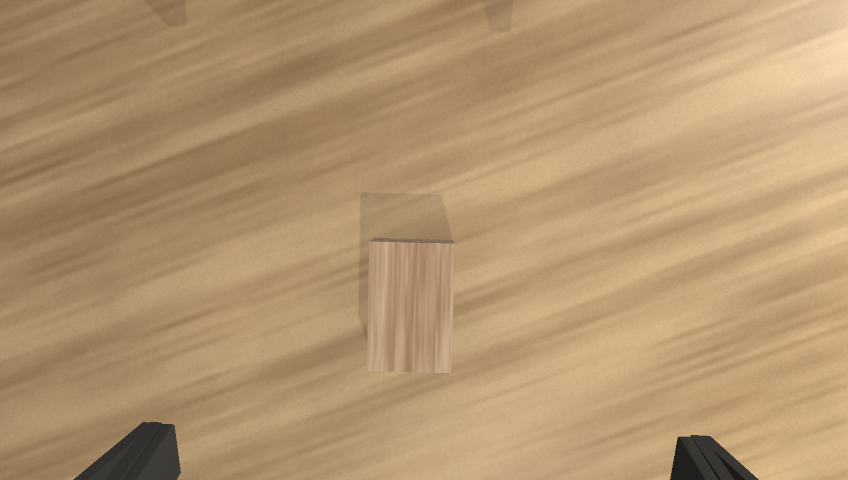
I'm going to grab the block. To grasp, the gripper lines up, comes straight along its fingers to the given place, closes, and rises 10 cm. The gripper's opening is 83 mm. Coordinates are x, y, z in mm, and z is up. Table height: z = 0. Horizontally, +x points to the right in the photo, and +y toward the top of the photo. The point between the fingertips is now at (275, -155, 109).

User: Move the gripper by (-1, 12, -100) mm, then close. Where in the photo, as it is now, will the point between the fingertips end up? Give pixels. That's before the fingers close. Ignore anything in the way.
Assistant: (423, 292)

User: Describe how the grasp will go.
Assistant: It's held firmly, and lifts cleanly.

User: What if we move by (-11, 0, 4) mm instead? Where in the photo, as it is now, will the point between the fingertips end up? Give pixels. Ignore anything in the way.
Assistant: (355, 462)

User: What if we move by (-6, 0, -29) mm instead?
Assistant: (399, 396)

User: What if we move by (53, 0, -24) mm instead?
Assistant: (679, 405)
